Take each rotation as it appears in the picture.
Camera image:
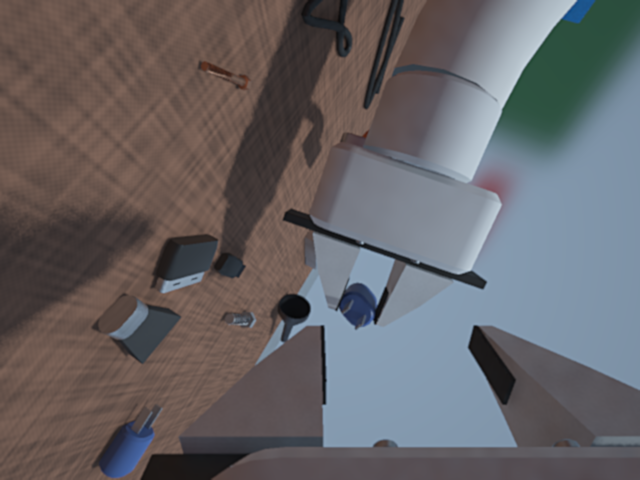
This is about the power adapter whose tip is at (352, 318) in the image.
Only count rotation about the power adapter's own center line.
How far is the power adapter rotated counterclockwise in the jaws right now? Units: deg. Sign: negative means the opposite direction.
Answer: -29

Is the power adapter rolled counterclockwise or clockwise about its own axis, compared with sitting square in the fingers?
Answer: Clockwise
